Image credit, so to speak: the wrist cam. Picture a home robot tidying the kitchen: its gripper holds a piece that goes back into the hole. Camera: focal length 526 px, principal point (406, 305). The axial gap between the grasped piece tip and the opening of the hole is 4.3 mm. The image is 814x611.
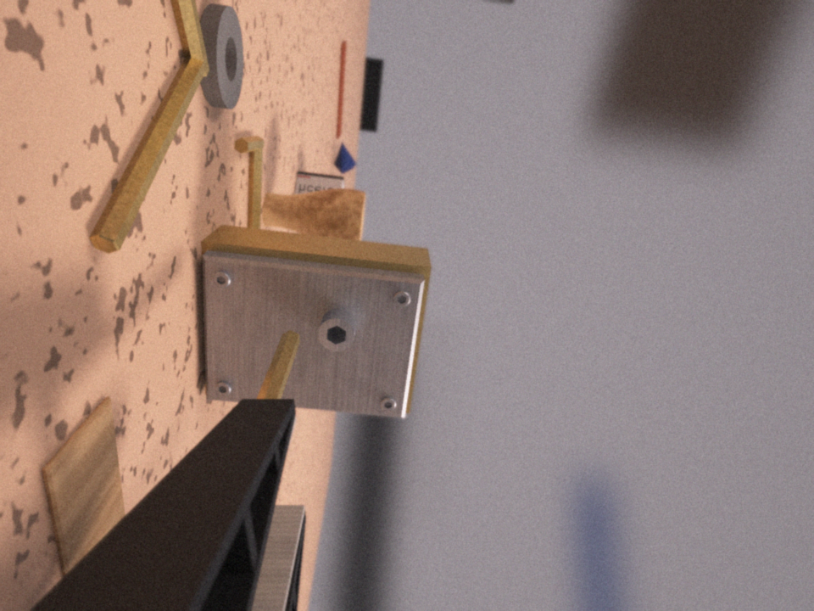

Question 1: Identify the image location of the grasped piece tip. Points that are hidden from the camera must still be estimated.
(291, 337)

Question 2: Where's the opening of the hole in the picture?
(336, 335)

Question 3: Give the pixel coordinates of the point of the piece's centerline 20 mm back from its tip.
(274, 382)

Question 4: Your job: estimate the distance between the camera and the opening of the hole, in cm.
14.0 cm

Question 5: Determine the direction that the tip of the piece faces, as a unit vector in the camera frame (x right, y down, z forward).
[-0.02, -0.44, 0.90]

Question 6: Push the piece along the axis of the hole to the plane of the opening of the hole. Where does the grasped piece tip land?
(294, 330)

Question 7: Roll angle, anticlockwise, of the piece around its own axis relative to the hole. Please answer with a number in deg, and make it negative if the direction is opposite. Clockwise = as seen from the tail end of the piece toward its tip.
6

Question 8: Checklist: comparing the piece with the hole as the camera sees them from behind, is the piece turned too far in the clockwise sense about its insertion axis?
No

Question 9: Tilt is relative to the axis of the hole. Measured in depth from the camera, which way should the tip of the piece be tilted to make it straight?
Away from the camera

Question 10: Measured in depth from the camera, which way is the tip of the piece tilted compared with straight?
Toward the camera
